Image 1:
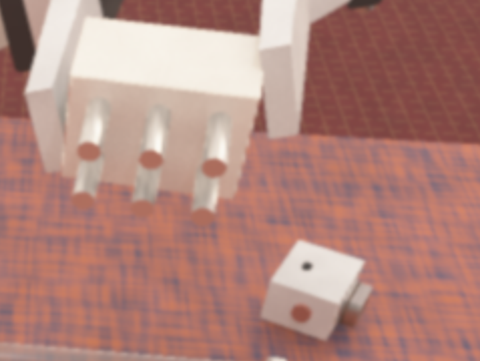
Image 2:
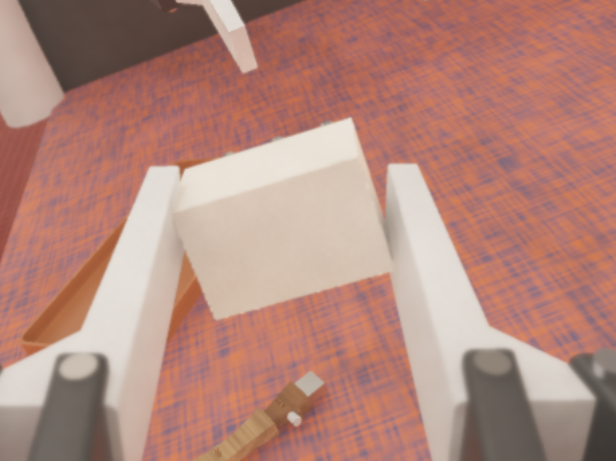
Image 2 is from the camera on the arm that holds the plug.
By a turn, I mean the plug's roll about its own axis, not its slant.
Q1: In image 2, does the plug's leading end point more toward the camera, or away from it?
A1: away

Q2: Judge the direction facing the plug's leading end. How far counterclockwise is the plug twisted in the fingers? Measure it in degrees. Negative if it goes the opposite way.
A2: -18.3

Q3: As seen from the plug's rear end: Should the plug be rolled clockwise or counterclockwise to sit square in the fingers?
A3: clockwise
